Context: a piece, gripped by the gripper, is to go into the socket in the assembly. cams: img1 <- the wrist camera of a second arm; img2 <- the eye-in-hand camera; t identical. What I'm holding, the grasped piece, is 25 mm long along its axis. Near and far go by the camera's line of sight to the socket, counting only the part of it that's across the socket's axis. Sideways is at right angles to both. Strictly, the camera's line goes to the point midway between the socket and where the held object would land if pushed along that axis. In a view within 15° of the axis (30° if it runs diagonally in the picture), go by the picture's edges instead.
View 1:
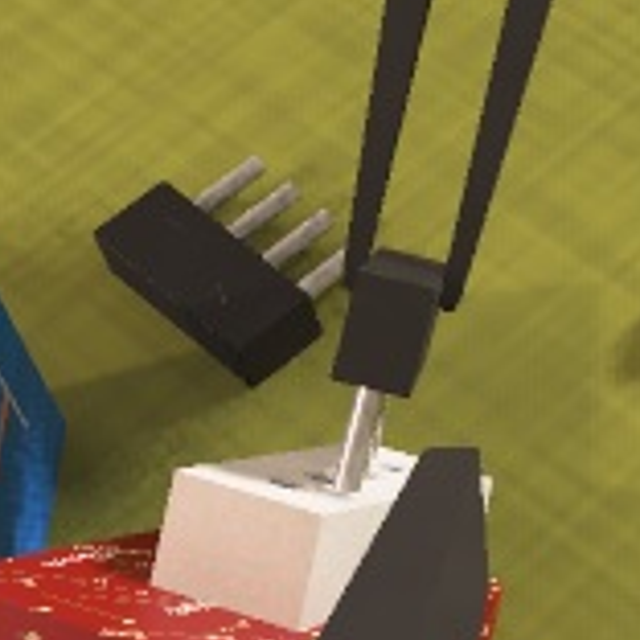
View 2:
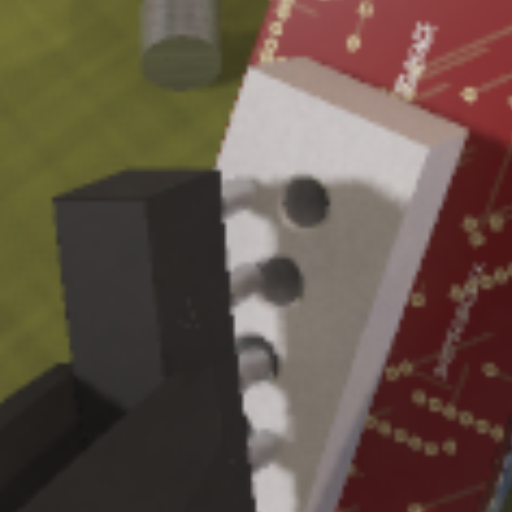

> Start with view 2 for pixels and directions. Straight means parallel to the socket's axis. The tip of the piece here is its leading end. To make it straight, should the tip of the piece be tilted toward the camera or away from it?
The tip should be tilted 2° away from the camera.
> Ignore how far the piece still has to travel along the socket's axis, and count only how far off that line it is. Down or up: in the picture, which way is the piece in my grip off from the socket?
up
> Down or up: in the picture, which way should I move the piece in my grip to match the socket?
down
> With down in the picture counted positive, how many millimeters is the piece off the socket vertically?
-1 mm
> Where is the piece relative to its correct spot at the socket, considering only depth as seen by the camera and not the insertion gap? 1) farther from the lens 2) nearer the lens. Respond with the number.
1
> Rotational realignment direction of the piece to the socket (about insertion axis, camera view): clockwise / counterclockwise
clockwise
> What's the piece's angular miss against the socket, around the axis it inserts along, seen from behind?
24 degrees counterclockwise
